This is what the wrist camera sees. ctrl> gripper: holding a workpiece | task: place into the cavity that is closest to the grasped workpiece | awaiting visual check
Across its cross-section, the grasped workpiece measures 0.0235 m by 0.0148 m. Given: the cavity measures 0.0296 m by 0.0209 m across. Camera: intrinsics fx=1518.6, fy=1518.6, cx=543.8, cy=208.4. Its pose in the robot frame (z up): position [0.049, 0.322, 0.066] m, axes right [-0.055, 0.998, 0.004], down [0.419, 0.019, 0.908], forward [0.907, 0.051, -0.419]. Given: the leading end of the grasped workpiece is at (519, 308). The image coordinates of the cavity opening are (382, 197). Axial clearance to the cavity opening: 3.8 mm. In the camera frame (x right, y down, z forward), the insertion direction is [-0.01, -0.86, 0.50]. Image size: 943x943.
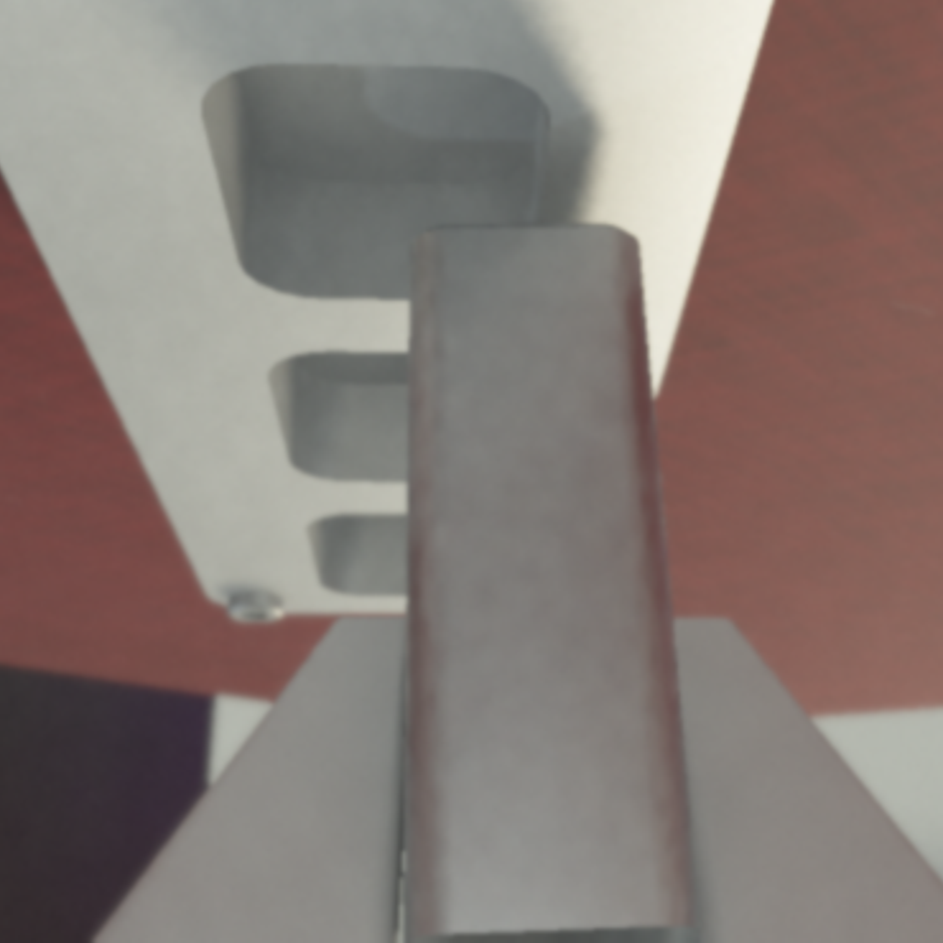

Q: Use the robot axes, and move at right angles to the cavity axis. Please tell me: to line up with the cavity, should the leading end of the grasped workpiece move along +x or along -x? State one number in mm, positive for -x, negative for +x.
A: +8.1

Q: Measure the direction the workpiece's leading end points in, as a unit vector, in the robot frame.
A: [0.15, -0.03, -0.99]

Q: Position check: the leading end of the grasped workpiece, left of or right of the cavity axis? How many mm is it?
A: Right, 9.3 mm

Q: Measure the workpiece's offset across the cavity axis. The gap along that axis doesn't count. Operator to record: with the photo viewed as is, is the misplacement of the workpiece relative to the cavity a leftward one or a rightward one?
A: Rightward

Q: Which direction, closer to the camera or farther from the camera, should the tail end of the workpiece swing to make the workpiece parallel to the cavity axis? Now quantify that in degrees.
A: Farther, 3°

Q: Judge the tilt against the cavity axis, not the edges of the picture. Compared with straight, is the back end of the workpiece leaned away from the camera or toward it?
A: Toward the camera

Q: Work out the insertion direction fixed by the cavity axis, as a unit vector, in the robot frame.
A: [0.10, 0.00, -1.00]

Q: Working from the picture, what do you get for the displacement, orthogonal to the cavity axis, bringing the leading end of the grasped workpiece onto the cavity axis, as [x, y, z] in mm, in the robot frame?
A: [-8.1, -9.3, -0.8]

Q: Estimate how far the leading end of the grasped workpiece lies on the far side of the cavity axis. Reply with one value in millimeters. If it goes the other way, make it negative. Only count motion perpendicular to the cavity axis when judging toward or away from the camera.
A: +8.1

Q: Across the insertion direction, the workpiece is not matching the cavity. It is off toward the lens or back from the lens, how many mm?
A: Back from the lens, 8.1 mm.

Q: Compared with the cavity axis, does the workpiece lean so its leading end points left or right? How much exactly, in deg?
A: Left, 2°
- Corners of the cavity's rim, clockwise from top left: (187, 60), (556, 69), (532, 302), (247, 298)
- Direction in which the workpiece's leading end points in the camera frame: [-0.04, -0.84, 0.55]
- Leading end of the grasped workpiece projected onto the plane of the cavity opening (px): (519, 259)
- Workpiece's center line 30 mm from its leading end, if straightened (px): (520, 763)
